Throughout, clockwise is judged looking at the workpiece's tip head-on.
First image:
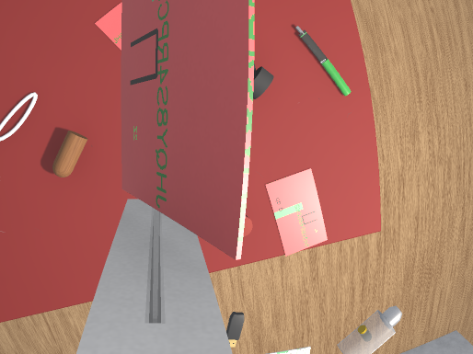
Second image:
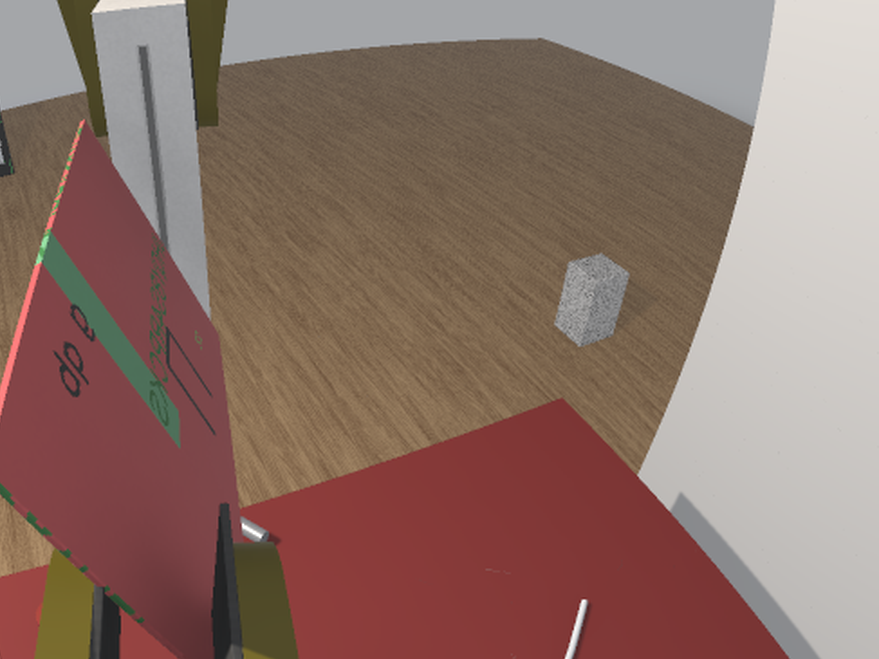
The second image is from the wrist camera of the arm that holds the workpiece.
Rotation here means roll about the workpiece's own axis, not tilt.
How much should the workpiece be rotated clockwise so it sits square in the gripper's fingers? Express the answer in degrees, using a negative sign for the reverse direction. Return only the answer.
-28.1
